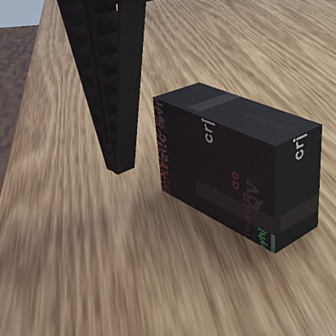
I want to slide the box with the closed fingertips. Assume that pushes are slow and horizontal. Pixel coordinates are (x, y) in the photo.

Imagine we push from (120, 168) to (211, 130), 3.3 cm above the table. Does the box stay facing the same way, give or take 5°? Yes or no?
No
